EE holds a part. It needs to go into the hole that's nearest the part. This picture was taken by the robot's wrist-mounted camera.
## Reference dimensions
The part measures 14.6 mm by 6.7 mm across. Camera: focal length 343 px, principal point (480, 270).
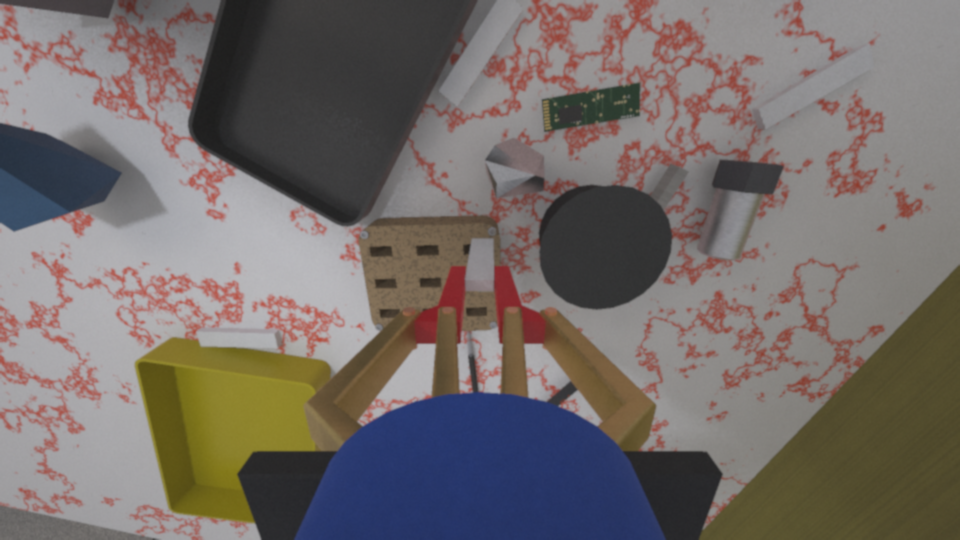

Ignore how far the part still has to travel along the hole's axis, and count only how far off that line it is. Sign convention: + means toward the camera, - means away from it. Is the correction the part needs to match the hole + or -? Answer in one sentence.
The correction is -.

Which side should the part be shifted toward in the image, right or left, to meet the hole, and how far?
Left, 5.6 mm

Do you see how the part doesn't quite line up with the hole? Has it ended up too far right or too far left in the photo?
It's ended up too far right.
